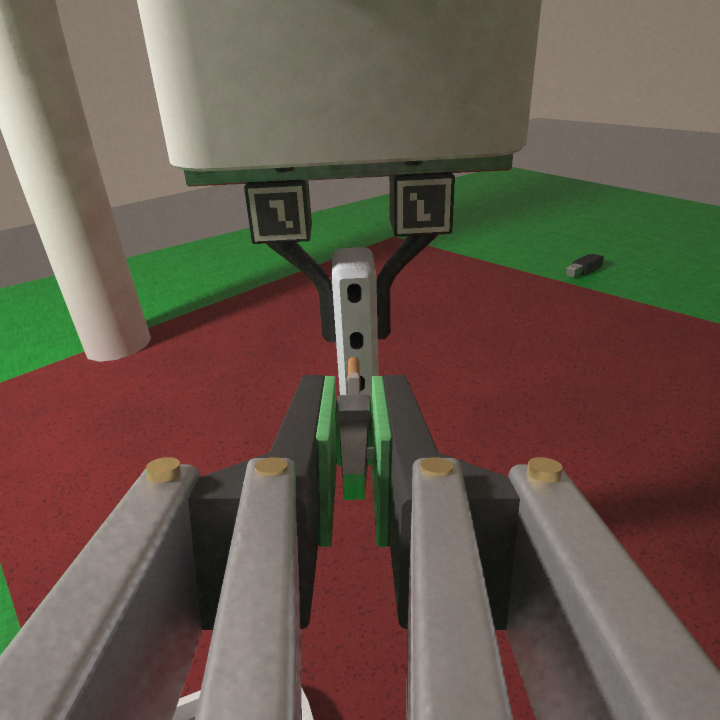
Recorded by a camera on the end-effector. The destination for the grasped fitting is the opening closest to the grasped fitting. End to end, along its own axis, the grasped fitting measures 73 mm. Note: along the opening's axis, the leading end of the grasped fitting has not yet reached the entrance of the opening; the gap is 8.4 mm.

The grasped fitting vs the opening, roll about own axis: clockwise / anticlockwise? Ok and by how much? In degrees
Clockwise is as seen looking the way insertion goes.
clockwise, 1°
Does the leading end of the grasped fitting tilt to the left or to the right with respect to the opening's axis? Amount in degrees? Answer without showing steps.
right, 1°
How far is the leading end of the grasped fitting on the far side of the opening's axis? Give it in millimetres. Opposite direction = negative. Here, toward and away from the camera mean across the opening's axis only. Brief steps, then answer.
Leading end at (354, 364), opening at (356, 340)
Gap along the axis ≈ 8.4 mm
Pushed straight in, it lands at (353, 350)
Its miss has a component of 9.4 px further from the camera
Scale that way ≈ 2.7 px/mm
Offset = 9.4 / 2.7 = 3.5 mm
=> +3.5
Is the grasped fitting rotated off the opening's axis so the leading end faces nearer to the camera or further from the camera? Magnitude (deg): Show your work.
If it were straight, the grasped fitting would be seen about 33° from end-on
It's seen about 18° from end-on
Its tail end leans 33 - 18 = 15° nearer to the camera, so its leading end points further from the camera
=> further, 15°
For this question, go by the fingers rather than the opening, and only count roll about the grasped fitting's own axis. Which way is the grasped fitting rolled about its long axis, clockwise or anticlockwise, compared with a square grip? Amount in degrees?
anticlockwise, 2°
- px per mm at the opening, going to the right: 3.2
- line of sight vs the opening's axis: 31°
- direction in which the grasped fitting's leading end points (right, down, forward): [0.00, -0.31, 0.95]
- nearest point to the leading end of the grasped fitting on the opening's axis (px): (357, 354)
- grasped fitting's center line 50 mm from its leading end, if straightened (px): (360, 483)
